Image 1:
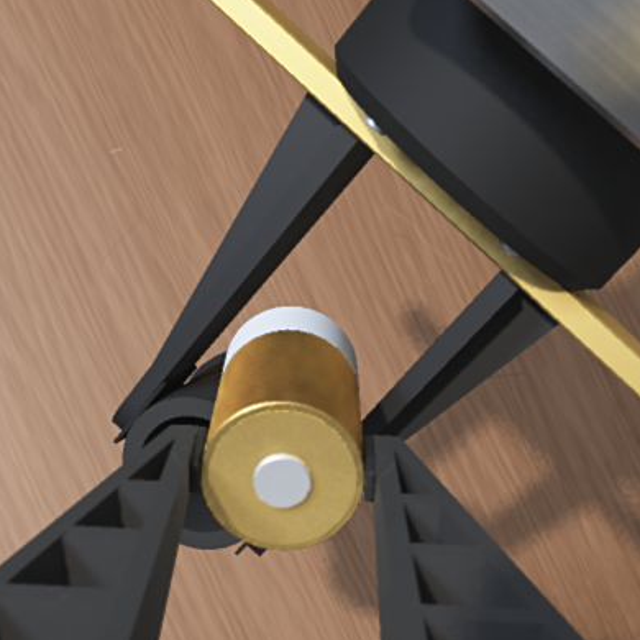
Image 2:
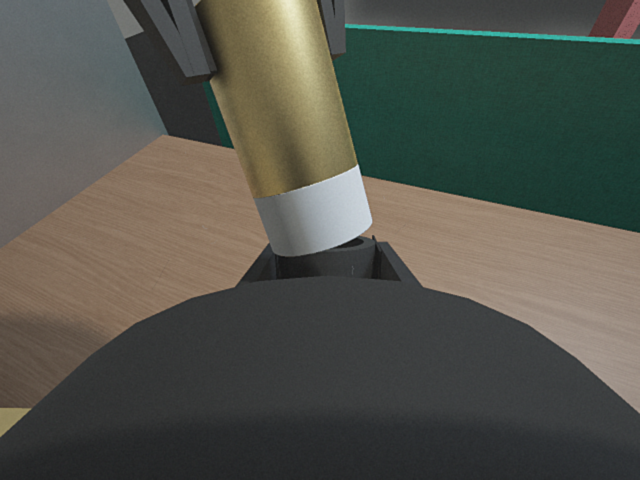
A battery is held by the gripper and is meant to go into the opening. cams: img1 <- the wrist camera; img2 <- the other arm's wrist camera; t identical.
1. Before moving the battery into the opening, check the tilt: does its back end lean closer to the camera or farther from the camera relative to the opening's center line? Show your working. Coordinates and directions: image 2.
If it were straight, the battery would be seen about 80° from end-on
It's seen about 73° from end-on
Its back end leans 80 - 73 = 7° closer to the camera, so its tip points farther from the camera
Answer: closer

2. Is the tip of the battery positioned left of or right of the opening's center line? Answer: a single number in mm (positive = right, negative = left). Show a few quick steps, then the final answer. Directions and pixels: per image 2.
Tip at (321, 234), opening at (328, 241)
Gap along the axis ≈ 9.3 mm
Pushed straight in, it lands at (322, 269)
Its miss has a component of 5.8 px left
Scale that way ≈ 3.13 px/mm
Offset = 5.8 / 3.13 = 1.9 mm
Answer: -1.9

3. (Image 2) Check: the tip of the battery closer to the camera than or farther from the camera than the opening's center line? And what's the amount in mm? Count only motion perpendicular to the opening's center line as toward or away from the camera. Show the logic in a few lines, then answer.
Image 2: tip at (321, 234), opening at (328, 241)
Image 1: tip at (291, 369), opening at (195, 475)
Let g be the gap along the axis, d the offset away from image 2's camera, and s the offset to the right in image 2
s ≈ -1.9 mm
In image 2 it looks 1.8 mm out along the axis: 0.98 g + 0.19 d = 1.8
In image 1 it looks -27.7 mm out along the axis: 0.53 g + 0.84 d + 0.12 s = -27.7
Solving: g = 9.3 mm, d = -38.6 mm
Answer: closer, 38.6 mm

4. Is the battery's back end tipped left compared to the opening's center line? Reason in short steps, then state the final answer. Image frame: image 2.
Tip at (321, 234)
50 mm back along its center line: (251, 9)
If it were straight, that would be at (320, 12)
The difference has a component of 64.9 px left
At about 4.69 px/mm, that's 64.9 / 4.69 = 13.8 mm
Its back end leans asin(13.8 / 50) = 16° that way, so its tip points right
Answer: yes

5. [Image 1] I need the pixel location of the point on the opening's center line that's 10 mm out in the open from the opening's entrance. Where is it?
(176, 491)

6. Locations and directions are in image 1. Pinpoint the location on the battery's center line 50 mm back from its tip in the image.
(282, 479)

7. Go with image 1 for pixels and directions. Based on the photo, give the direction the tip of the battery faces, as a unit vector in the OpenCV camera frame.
[0.00, -0.42, 0.91]

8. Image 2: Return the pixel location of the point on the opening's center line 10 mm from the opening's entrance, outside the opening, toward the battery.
(327, 215)

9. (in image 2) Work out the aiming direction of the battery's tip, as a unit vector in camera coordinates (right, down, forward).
[0.29, 0.91, 0.30]

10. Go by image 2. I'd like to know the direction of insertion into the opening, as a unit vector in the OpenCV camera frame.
[0.01, 0.98, 0.19]

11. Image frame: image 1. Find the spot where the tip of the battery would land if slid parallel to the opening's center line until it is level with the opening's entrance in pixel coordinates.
(306, 357)
